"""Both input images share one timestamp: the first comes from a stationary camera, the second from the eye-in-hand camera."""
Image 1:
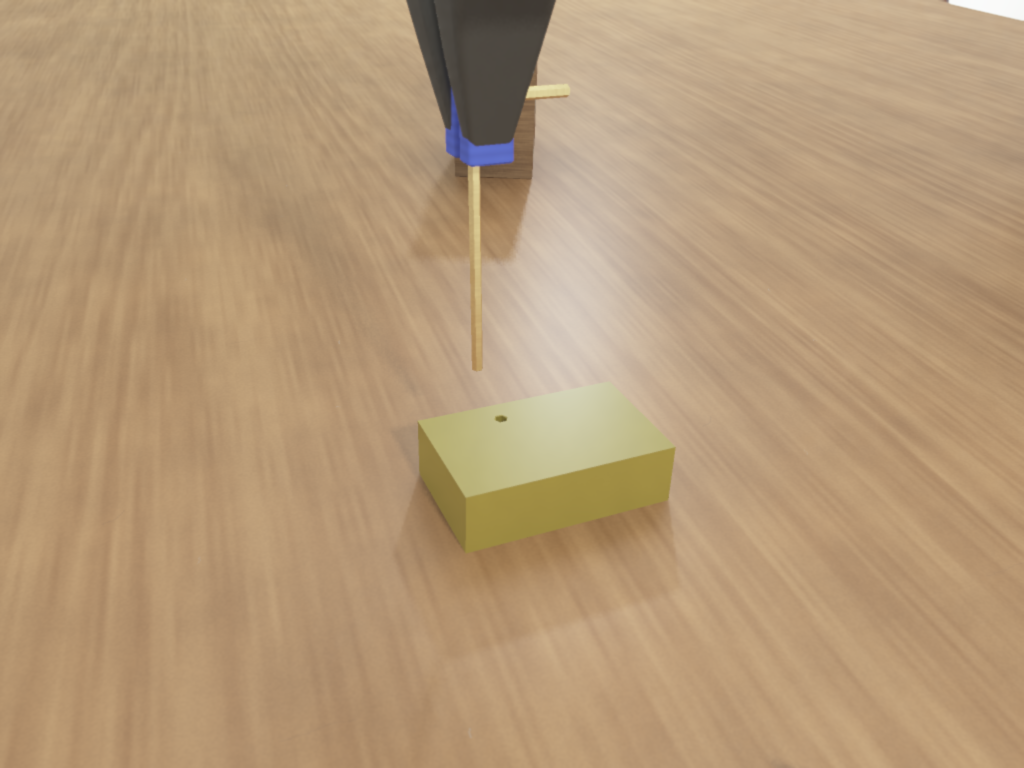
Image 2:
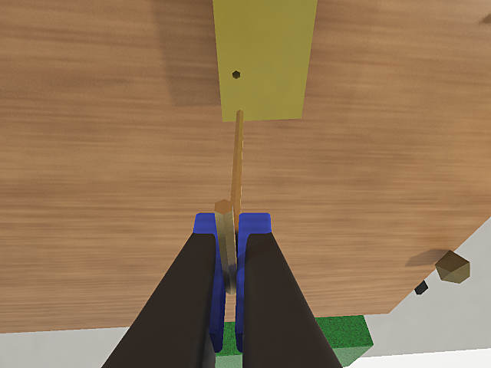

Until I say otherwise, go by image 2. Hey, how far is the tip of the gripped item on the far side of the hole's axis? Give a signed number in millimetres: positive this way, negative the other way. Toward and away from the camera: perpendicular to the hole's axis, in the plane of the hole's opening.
7
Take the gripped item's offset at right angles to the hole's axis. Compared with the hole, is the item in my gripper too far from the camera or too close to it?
It's too far from the camera.
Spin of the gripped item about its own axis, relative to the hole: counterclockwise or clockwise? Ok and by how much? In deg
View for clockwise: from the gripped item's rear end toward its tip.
Can't tell exactly from this view: probably between 18° clockwise and 13° counterclockwise. I'd look again from closer, or from another side.
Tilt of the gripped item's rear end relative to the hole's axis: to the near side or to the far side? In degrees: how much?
near side, 1°
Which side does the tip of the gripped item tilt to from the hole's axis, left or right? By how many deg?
right, 5°
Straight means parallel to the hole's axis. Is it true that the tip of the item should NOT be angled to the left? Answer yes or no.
no
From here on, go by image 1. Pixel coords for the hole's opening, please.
[500, 418]
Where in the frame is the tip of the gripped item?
[477, 369]
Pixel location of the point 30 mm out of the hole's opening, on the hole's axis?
[503, 319]
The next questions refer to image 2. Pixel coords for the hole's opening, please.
[236, 75]
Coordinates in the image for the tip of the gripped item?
[240, 112]
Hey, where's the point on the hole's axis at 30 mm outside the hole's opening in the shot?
[240, 114]
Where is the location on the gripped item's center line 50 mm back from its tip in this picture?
[235, 216]
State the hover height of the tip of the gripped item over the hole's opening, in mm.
17 mm
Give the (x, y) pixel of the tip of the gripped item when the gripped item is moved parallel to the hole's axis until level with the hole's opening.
[237, 91]
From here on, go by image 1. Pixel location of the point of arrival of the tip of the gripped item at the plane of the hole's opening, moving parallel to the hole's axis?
[476, 424]
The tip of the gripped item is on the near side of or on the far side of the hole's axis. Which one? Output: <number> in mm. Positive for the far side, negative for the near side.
-3
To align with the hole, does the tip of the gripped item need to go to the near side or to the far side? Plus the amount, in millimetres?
far side, 3 mm
